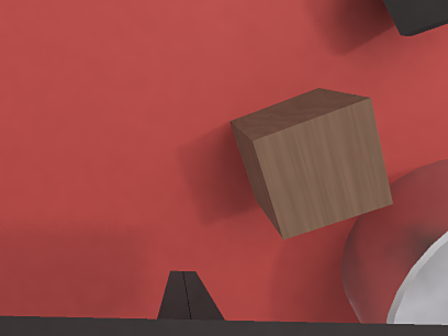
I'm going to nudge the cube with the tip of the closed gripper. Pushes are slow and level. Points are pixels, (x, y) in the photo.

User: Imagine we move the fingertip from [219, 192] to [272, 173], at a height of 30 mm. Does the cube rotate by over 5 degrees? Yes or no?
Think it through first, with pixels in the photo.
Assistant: In the photo, it goes mostly right.
The center of mass is at [302, 157]. Projected to the push's height, it's at [307, 161].
The push's line passes through the center of mass.
Pushing right, through the center of mass, slides it with almost no turn.
Answer: No
